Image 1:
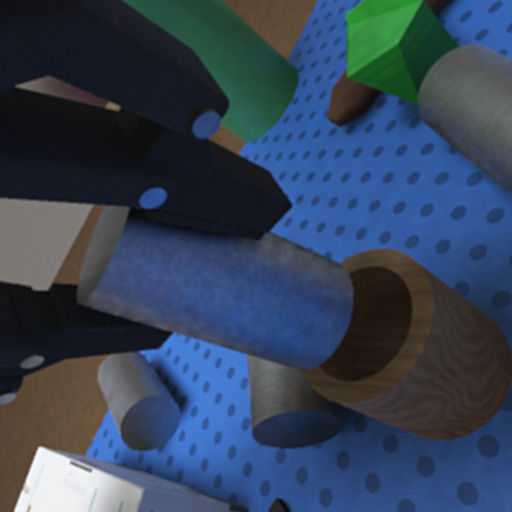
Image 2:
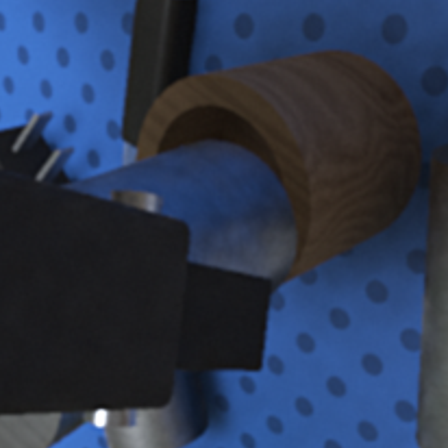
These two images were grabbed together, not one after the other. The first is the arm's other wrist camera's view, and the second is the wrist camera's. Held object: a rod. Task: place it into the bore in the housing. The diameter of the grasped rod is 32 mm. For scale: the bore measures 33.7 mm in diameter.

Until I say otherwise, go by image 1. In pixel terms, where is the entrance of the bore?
(357, 321)

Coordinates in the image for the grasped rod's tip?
(311, 313)

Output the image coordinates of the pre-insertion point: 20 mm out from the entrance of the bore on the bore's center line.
(308, 293)

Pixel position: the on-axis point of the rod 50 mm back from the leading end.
(146, 250)

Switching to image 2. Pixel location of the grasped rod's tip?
(219, 227)

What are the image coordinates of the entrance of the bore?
(215, 191)

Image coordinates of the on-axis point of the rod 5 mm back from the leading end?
(204, 234)

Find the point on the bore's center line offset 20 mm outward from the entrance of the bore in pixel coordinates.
(144, 217)

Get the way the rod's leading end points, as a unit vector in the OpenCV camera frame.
[0.57, -0.35, 0.75]

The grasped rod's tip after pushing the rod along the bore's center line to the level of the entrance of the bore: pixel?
(248, 215)

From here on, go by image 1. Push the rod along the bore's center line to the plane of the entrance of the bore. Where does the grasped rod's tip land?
(332, 324)

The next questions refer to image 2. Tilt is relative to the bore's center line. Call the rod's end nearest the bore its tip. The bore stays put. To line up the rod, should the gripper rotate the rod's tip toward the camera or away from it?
Rotate the tip 7° toward the camera.

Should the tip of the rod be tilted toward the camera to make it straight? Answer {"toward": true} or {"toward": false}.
{"toward": true}

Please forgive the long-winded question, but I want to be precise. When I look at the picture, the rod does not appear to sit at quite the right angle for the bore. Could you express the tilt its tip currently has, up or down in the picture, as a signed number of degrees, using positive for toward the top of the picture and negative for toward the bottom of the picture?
+2°

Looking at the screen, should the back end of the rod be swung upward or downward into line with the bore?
upward

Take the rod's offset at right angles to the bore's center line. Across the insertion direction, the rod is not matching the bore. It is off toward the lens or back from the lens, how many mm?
Toward the lens, 6 mm.

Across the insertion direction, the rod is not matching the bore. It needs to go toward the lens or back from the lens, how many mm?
Back from the lens, 6 mm.

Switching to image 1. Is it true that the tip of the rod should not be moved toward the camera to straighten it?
Yes

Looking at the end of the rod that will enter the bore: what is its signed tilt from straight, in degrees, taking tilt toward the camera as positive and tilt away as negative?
4°
